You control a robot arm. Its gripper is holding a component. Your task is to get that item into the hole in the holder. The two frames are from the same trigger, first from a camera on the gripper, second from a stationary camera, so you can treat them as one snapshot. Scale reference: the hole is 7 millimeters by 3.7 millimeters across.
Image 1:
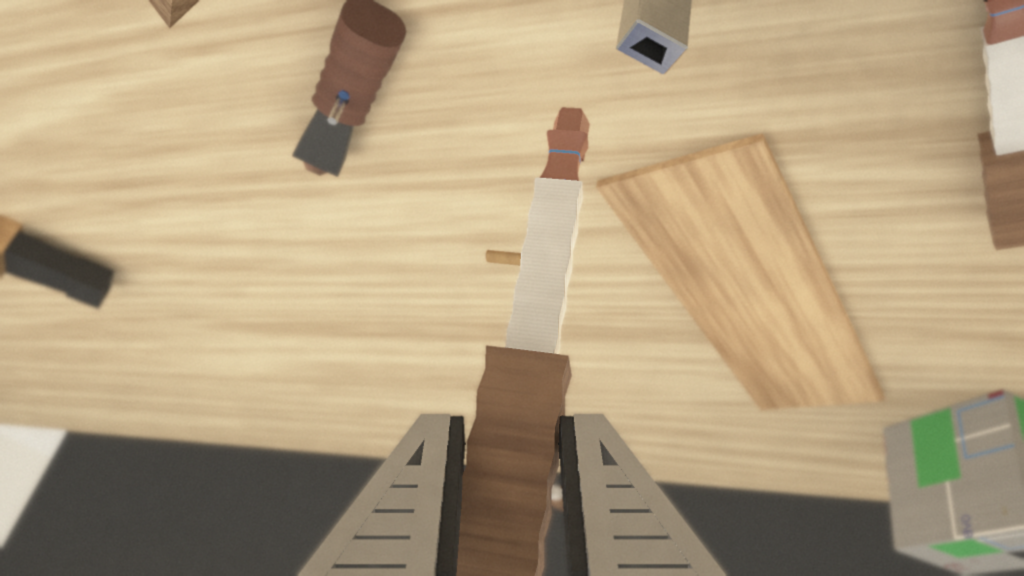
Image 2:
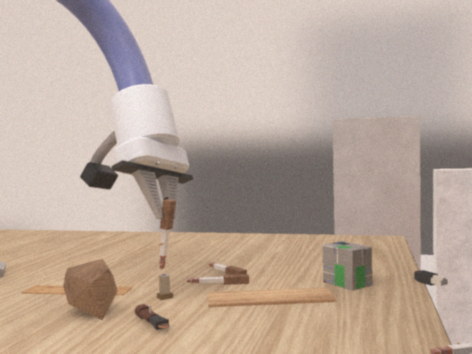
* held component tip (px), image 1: (572, 112)
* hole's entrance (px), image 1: (651, 49)
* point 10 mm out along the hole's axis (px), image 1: (646, 86)
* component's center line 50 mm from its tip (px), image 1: (527, 376)
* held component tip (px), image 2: (161, 268)
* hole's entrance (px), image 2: (164, 274)
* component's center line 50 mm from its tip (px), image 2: (166, 226)
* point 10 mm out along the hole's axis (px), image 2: (163, 266)
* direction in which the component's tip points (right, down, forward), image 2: [-0.13, 0.98, 0.13]
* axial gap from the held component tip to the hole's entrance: 11.2 mm
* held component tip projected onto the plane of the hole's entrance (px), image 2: (162, 278)
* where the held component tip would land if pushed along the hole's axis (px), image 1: (580, 71)

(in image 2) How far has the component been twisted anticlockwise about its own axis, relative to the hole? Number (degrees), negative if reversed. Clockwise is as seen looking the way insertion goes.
30

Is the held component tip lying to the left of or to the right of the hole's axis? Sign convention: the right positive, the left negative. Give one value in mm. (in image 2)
-2.5

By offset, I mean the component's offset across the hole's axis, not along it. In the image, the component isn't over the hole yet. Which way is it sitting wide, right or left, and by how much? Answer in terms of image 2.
Left, 2.5 mm

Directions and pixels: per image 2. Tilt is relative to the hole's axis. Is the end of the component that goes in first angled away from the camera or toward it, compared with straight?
away

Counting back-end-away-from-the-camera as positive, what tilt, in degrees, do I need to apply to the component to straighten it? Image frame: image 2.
6 degrees

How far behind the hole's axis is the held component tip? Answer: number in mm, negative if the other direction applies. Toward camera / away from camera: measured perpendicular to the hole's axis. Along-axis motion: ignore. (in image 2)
-13.8

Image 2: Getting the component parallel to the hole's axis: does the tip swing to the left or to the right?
right
